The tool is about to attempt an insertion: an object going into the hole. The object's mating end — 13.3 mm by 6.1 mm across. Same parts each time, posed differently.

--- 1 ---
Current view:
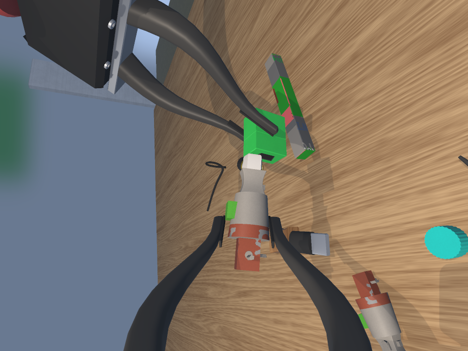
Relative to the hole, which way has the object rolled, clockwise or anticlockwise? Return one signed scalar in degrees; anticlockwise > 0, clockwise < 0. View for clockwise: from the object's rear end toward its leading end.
19
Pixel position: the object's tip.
(253, 155)
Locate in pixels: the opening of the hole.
(264, 156)
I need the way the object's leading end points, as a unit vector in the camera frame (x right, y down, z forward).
[0.08, -0.95, 0.30]

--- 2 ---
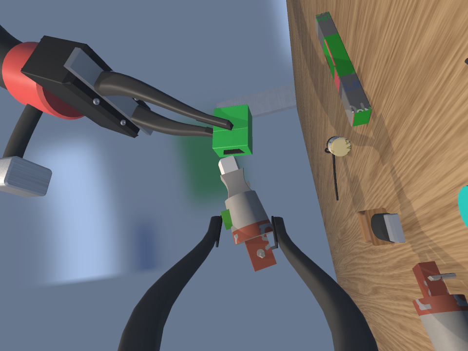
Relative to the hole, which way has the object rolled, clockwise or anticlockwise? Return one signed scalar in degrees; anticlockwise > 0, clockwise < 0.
-13
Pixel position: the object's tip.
(226, 158)
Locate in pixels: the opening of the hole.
(232, 151)
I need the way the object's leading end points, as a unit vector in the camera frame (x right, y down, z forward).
[-0.32, -0.90, 0.29]

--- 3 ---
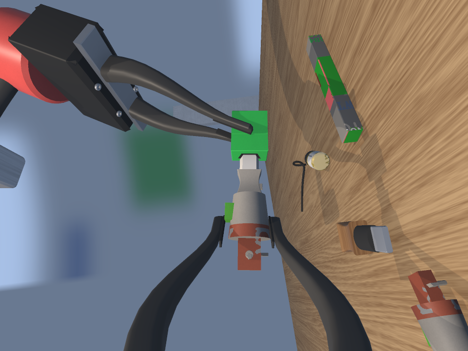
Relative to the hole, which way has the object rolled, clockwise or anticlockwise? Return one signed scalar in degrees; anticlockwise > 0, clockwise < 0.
0
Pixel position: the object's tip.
(249, 156)
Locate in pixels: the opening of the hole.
(249, 156)
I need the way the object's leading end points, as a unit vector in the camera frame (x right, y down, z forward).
[0.02, -0.94, 0.34]

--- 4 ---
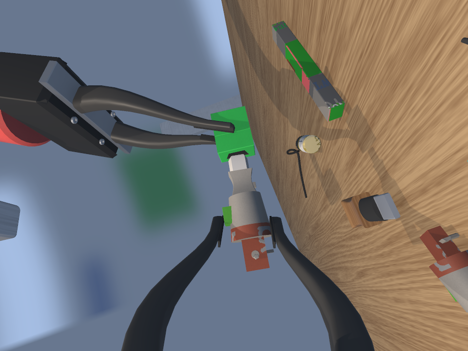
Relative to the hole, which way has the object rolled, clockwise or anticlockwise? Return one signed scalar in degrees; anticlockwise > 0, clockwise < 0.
-4
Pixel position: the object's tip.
(237, 156)
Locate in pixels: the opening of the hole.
(237, 154)
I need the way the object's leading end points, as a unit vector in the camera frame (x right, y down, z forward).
[-0.16, -0.94, 0.31]

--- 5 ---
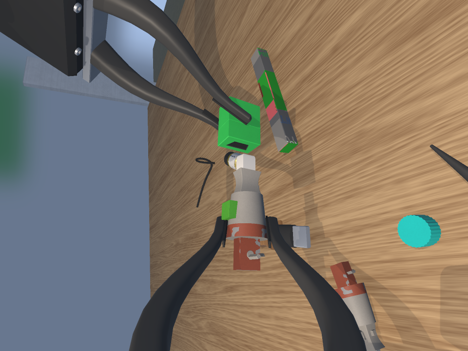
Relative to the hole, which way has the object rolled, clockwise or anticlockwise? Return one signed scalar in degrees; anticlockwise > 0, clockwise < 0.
1
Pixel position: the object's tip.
(247, 156)
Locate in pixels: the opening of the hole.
(238, 145)
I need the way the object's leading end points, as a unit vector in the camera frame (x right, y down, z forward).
[0.02, -0.94, 0.34]

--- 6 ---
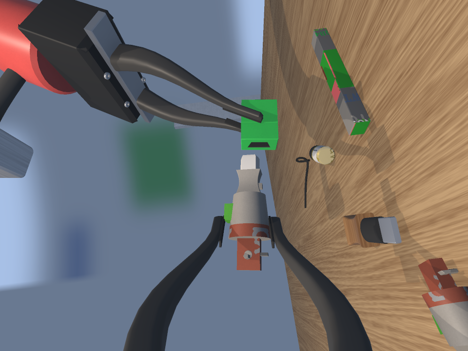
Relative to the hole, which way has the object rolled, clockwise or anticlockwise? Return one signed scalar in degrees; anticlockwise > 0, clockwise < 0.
9
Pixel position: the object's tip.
(249, 156)
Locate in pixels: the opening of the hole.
(259, 144)
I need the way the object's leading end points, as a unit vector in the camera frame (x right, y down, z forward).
[0.02, -0.94, 0.34]

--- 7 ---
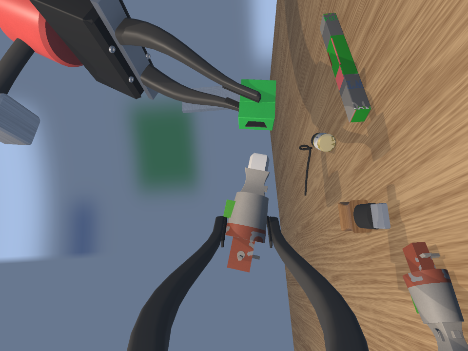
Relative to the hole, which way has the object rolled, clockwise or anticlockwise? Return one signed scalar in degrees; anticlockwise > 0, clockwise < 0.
0
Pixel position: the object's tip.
(260, 155)
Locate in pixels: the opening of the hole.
(256, 124)
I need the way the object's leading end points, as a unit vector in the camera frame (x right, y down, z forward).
[0.20, -0.95, 0.22]
